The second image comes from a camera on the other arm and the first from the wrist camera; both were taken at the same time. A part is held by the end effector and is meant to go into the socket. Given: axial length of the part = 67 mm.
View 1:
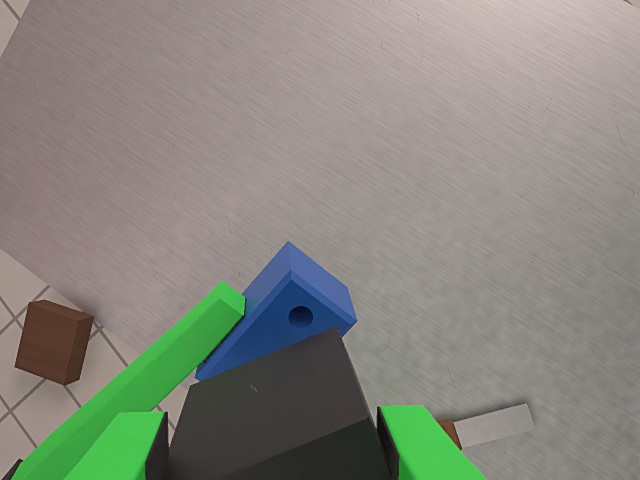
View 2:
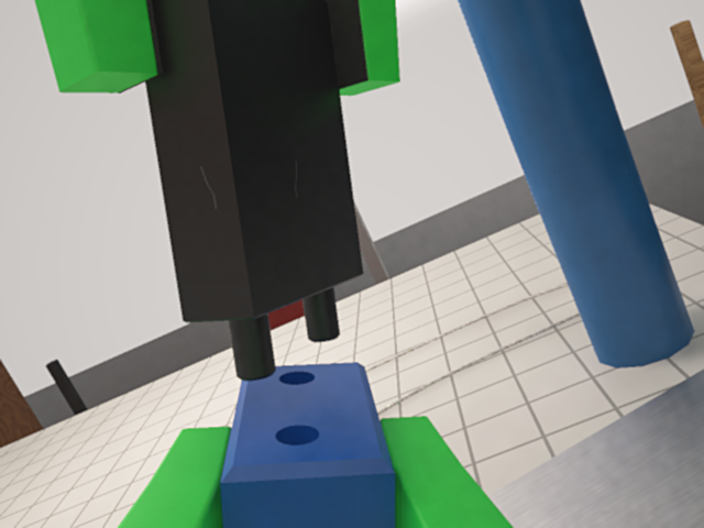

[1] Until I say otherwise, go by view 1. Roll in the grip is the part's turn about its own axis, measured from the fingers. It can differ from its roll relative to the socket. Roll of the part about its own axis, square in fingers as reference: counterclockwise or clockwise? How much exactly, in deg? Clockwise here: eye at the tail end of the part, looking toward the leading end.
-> counterclockwise, 22 degrees

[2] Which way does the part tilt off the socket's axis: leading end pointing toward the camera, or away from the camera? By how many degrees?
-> away, 9 degrees

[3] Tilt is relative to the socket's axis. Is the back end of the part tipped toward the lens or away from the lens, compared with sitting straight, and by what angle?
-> Toward the lens, 9°

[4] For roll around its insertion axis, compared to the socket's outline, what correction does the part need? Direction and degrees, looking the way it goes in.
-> Counterclockwise 28°

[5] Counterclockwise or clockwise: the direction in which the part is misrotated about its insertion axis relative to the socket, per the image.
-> clockwise
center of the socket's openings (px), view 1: (273, 347)
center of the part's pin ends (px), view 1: (272, 362)
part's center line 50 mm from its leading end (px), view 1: (273, 446)
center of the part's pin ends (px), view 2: (293, 356)
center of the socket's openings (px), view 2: (297, 403)
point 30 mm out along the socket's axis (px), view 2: (291, 246)
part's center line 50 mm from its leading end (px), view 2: (255, 82)
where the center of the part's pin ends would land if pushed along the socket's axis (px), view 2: (295, 403)
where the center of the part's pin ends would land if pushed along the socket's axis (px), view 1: (272, 346)
